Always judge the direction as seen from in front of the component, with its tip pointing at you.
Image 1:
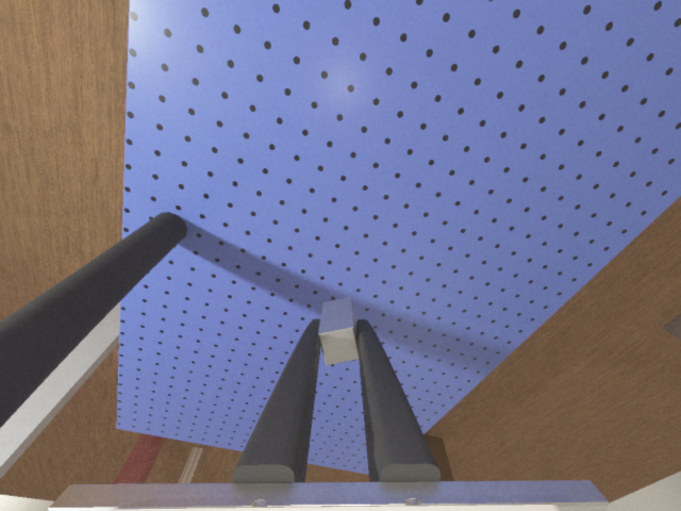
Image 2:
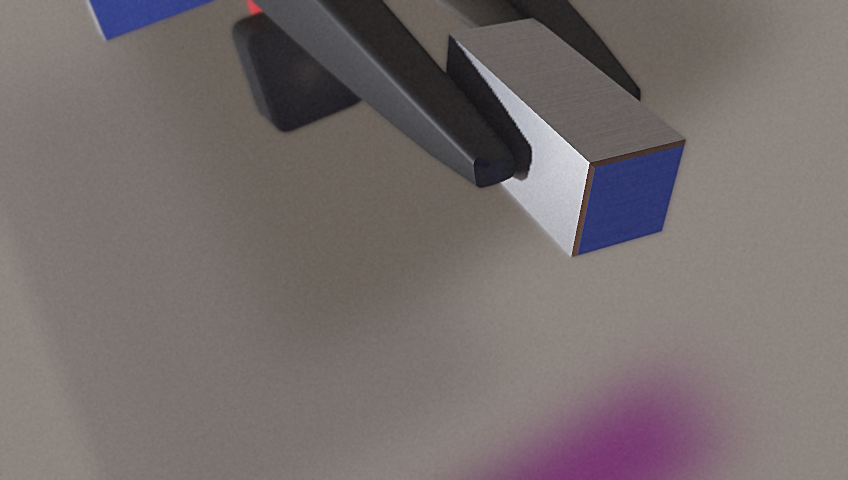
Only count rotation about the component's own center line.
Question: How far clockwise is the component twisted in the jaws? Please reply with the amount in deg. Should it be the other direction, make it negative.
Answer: 13
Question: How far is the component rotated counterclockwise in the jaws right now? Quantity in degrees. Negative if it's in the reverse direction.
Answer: -13
